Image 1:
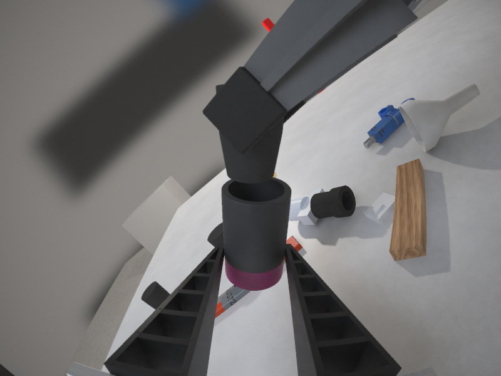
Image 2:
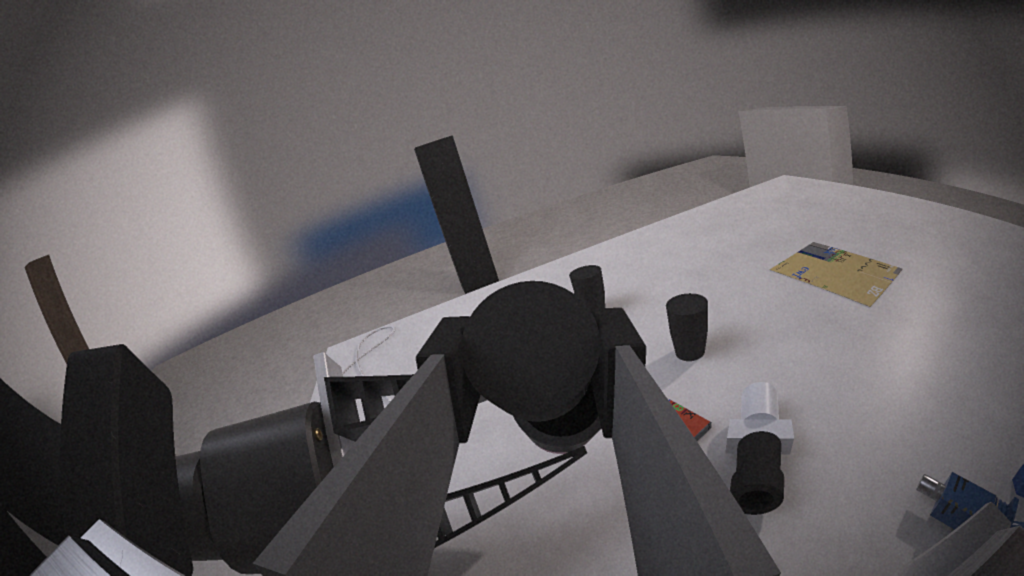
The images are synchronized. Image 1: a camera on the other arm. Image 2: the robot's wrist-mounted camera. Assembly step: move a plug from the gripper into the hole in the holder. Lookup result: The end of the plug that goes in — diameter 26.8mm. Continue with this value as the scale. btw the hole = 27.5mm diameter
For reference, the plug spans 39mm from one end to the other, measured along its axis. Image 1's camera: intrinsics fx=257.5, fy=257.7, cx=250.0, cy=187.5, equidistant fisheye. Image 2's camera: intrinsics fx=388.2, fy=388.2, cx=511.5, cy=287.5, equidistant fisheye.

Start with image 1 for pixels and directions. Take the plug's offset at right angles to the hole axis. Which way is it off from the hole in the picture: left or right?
Left

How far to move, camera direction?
4.8 mm away from the camera.

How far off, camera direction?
4.8 mm too close to the camera.

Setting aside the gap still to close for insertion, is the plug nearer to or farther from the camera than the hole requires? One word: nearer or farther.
nearer
